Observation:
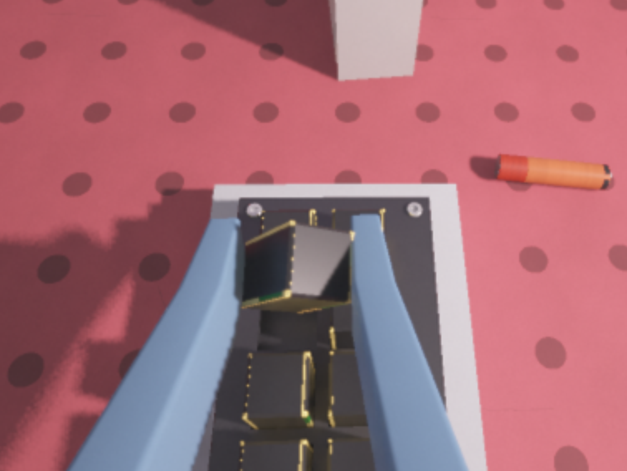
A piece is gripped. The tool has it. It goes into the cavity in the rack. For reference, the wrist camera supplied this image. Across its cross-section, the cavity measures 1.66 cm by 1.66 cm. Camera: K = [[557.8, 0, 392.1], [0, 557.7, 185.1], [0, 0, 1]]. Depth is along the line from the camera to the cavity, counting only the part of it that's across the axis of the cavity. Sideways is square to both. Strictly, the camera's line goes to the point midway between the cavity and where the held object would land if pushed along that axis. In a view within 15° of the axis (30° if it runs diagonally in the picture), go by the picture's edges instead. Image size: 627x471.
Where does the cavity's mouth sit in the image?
(288, 321)
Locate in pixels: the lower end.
(271, 278)
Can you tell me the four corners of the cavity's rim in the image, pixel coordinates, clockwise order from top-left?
(261, 293), (318, 292), (316, 349), (256, 351)
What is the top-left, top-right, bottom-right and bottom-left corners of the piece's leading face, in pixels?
(247, 246), (299, 254), (295, 309), (241, 305)
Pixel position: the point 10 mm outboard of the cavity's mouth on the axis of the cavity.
(284, 310)
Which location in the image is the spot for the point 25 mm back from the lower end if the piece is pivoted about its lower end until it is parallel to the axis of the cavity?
(255, 233)
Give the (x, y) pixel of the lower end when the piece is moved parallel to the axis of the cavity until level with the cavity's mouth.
(286, 318)
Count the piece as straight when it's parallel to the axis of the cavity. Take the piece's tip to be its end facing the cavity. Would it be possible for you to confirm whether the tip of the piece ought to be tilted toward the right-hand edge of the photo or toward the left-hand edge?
It ought to be tilted toward the right-hand edge.
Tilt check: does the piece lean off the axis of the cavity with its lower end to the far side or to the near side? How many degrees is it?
Far side, 24 degrees
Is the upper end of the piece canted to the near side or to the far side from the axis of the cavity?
Near side
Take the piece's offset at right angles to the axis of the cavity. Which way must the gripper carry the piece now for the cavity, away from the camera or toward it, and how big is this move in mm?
Toward the camera, 1.0 mm.
